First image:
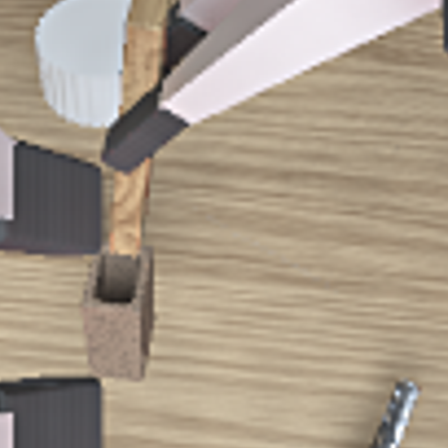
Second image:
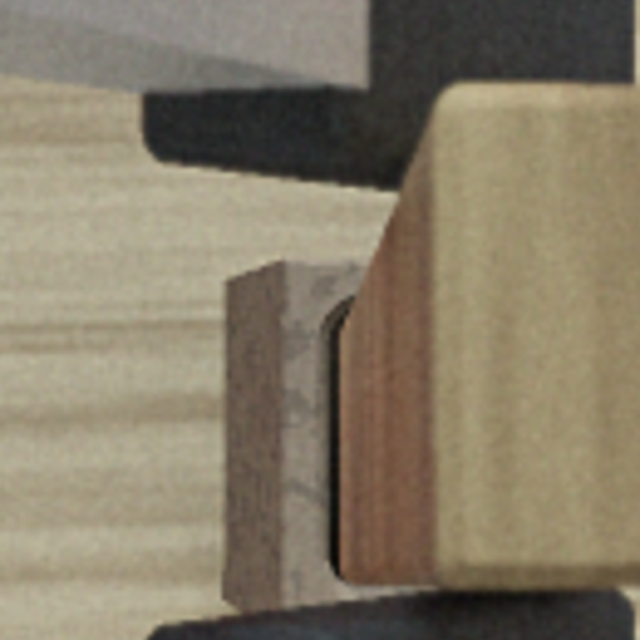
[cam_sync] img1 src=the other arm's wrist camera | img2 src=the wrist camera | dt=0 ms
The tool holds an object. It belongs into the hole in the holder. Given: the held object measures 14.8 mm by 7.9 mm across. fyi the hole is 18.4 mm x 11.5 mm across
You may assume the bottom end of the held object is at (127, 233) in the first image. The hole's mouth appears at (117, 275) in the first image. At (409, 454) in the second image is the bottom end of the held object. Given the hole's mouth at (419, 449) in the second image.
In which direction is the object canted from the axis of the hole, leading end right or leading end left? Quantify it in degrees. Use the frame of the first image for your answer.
Left, 4.6°

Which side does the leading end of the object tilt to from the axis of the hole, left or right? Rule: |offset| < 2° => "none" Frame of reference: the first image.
Left

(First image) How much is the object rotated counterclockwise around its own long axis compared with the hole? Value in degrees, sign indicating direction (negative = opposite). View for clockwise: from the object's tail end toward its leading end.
0.1

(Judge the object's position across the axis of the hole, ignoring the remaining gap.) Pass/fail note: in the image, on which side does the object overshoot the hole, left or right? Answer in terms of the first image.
Right

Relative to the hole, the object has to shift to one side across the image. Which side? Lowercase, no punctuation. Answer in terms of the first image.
left

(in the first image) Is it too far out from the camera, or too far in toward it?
Too far in toward the camera, 1 mm.

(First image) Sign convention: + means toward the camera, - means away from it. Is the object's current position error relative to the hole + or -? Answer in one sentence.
The error is +.

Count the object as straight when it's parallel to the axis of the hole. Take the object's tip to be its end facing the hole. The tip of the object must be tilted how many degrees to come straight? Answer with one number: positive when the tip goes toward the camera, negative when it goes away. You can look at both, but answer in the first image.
+4.5°

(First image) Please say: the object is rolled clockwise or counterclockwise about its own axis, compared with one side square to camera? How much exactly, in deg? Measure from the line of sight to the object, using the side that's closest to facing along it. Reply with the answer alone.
Clockwise, 5.3°
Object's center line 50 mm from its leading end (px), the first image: (138, 119)
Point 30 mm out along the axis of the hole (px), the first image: (112, 211)
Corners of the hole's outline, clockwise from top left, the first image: (103, 247), (142, 252), (131, 303), (92, 298)
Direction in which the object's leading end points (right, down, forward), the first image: [-0.04, 0.47, 0.88]
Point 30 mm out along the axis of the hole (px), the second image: (504, 458)
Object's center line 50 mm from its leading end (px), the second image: (473, 406)
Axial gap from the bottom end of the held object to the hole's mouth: 0.021 m
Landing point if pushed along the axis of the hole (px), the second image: (359, 448)
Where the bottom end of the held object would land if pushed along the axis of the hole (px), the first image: (130, 276)
